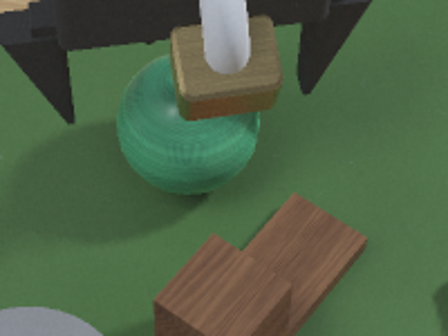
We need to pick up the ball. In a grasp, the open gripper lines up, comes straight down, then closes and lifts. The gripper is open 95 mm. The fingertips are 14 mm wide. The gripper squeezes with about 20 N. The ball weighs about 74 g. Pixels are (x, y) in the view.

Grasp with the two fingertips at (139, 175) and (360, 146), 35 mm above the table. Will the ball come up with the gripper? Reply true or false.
false
